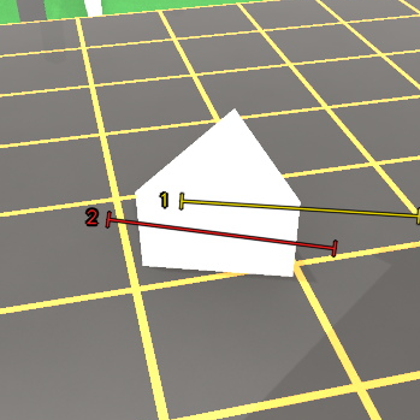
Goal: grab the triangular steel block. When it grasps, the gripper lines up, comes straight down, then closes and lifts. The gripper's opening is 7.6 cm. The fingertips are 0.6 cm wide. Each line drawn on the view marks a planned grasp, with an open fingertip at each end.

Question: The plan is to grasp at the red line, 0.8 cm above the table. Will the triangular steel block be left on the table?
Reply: No.
